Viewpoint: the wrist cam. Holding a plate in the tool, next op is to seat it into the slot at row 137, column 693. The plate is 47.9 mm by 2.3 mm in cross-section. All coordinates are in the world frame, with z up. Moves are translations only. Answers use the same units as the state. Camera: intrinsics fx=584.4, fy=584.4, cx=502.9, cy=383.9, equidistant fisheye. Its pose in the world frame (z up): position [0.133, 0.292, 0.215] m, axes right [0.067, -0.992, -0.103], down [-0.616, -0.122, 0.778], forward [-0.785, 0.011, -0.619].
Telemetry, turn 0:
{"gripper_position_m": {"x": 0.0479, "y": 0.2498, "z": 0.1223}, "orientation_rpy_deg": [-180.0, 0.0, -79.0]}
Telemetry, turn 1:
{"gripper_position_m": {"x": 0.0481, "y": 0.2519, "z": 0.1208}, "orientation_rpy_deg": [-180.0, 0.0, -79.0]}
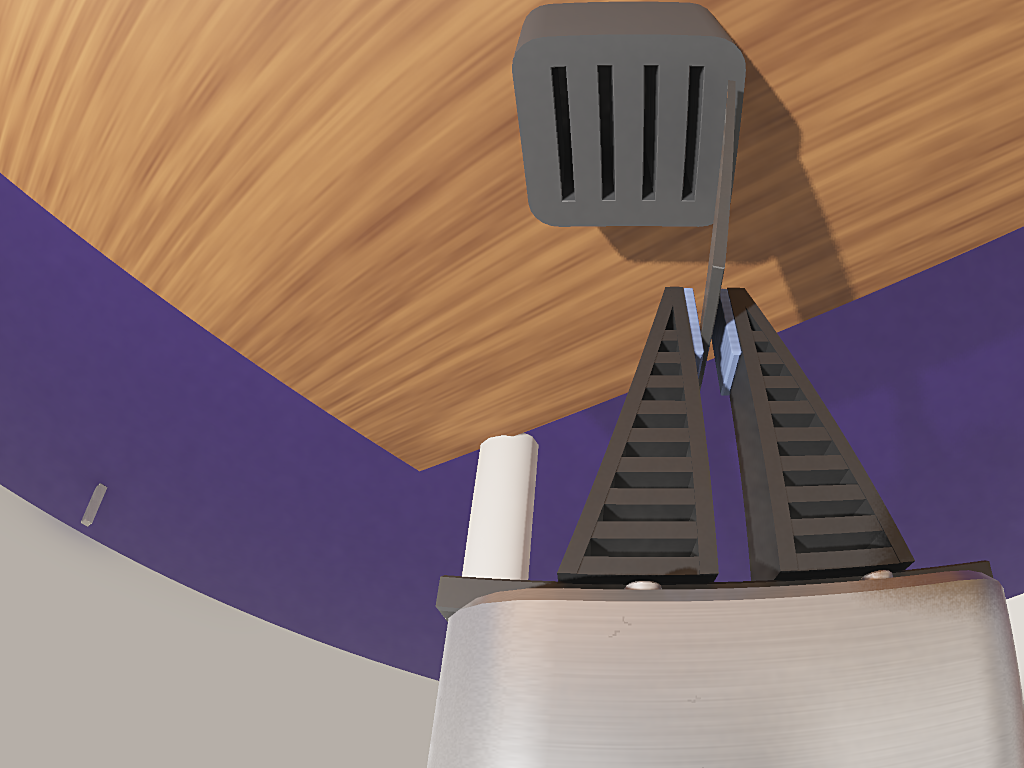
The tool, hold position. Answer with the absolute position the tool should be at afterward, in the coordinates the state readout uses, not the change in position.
{"x": 0.0481, "y": 0.2519, "z": 0.1208}
